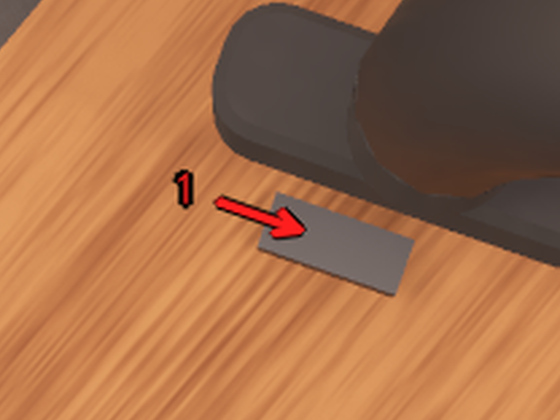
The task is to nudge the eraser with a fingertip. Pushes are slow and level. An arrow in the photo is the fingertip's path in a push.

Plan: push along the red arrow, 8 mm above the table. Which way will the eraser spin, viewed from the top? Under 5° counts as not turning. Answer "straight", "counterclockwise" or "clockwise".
straight
